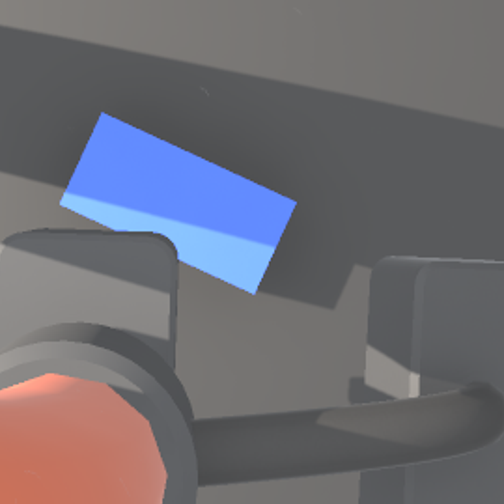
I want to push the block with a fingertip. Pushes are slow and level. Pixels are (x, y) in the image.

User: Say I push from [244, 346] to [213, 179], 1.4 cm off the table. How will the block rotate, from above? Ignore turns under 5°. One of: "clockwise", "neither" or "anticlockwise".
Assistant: anticlockwise
